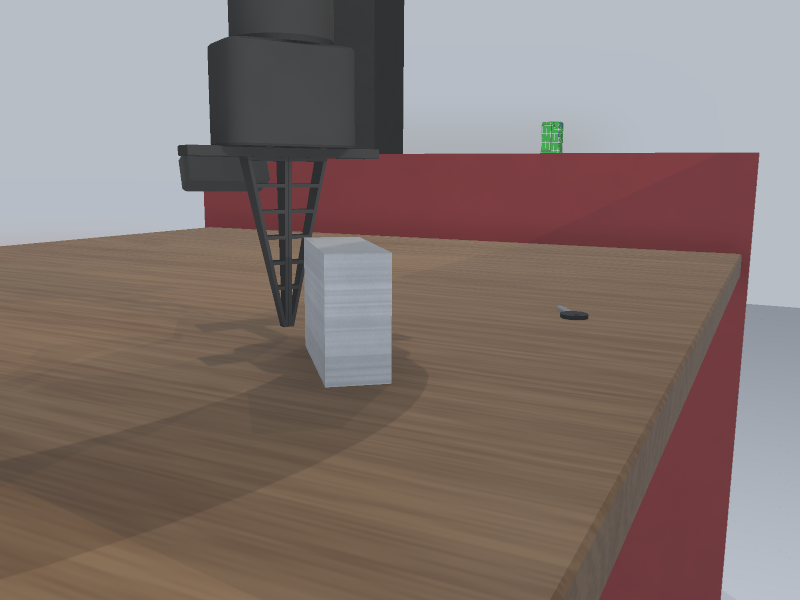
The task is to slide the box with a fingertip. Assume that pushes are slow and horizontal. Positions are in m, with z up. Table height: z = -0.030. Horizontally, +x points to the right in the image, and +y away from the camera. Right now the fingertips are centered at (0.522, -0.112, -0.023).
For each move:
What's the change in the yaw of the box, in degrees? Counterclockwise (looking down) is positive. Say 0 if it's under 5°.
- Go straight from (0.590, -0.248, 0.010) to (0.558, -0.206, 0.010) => -8
